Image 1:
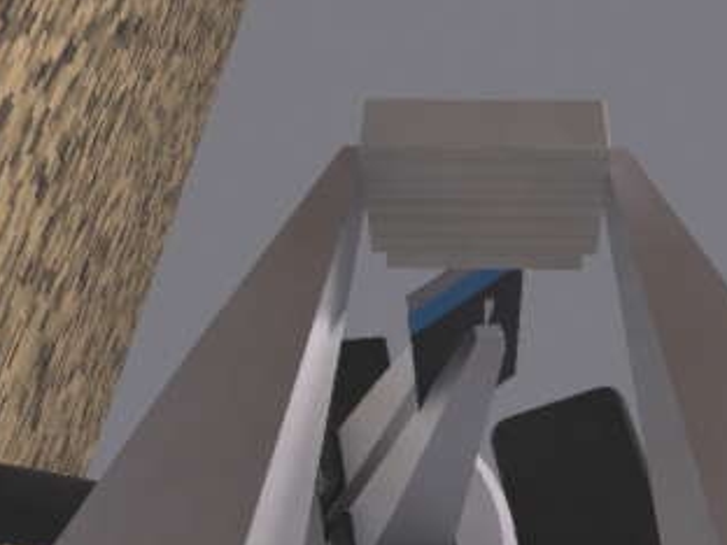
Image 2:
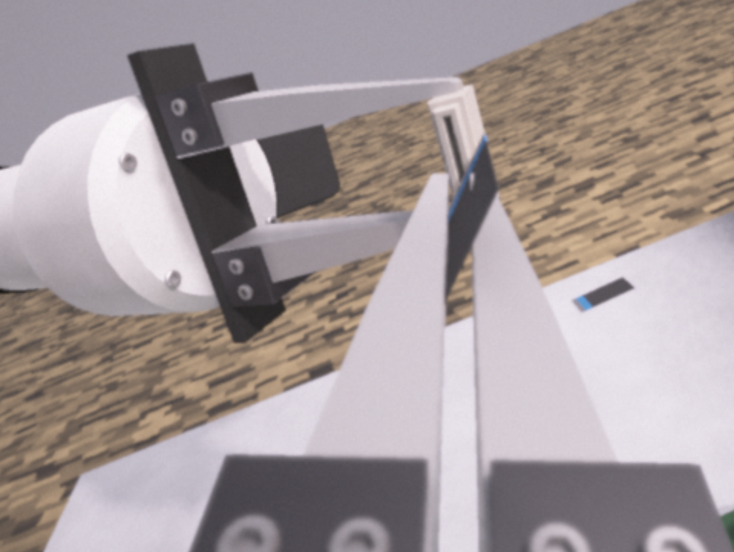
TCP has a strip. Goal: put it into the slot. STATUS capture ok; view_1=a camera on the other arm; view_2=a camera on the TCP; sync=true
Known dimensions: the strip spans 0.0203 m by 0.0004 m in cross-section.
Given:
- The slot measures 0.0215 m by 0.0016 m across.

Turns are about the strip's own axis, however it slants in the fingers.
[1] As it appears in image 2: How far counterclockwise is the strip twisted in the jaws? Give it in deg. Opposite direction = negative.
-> -24

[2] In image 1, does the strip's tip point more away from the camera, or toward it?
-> toward
